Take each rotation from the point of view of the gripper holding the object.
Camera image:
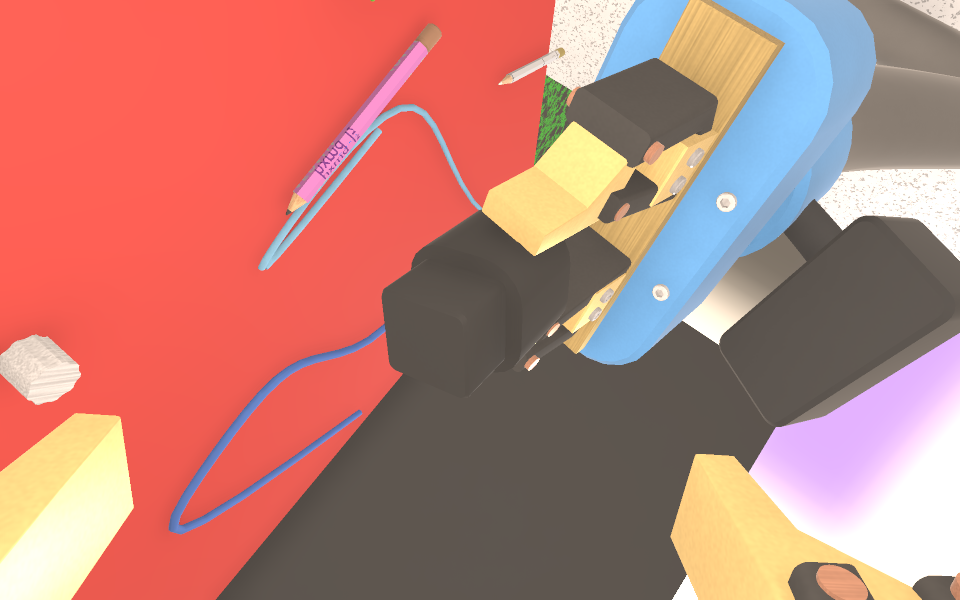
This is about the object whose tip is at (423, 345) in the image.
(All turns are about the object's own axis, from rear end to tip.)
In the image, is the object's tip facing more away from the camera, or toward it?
Toward
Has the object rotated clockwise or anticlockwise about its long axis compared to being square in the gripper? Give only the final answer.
Clockwise
